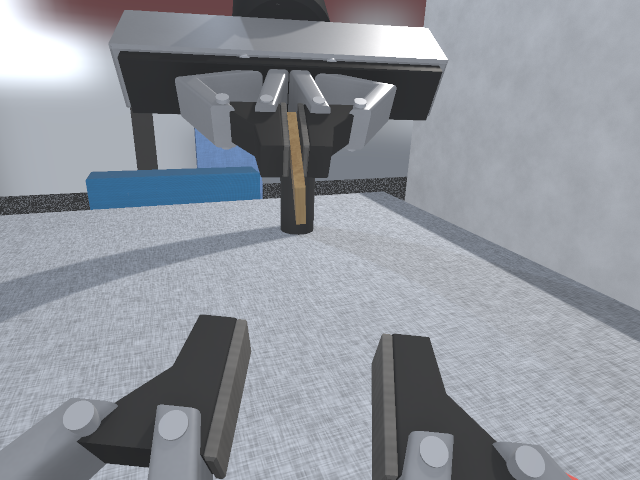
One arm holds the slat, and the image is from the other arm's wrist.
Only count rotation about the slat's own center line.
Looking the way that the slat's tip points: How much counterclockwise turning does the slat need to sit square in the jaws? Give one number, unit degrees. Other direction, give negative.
5
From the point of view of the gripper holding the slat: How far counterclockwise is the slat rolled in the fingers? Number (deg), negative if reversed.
-5
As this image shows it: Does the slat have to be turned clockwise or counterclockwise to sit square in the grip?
clockwise
